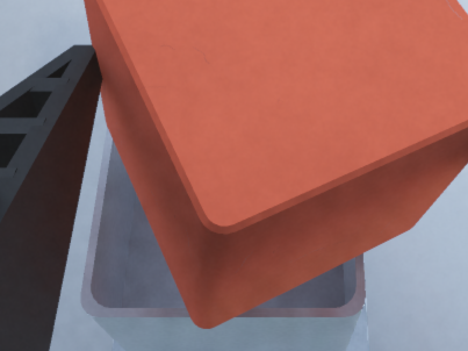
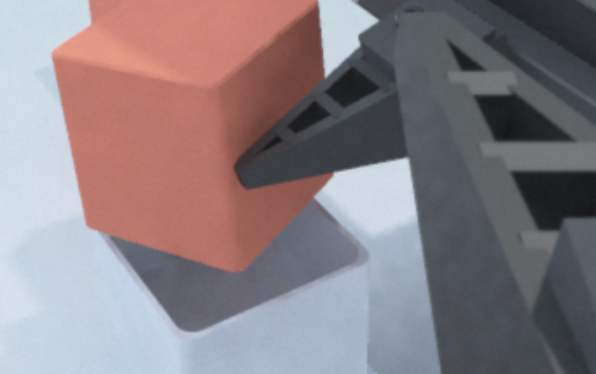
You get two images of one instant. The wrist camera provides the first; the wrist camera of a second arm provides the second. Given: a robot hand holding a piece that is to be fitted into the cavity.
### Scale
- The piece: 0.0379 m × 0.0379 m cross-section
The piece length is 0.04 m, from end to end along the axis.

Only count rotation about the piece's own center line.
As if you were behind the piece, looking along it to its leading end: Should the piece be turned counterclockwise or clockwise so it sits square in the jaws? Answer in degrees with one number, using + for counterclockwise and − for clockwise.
-28

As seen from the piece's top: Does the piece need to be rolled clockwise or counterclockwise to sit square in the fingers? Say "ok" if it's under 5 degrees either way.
Clockwise

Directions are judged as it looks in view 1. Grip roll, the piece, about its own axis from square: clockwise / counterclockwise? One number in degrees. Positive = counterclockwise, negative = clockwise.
28

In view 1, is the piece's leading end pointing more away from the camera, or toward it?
Away
